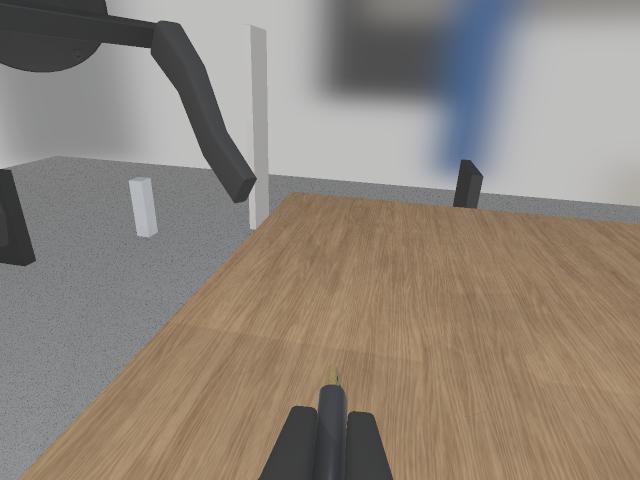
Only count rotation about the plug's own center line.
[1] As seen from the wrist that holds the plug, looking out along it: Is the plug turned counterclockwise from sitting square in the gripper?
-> yes

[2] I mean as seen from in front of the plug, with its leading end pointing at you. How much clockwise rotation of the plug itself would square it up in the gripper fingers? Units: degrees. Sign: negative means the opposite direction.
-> -15
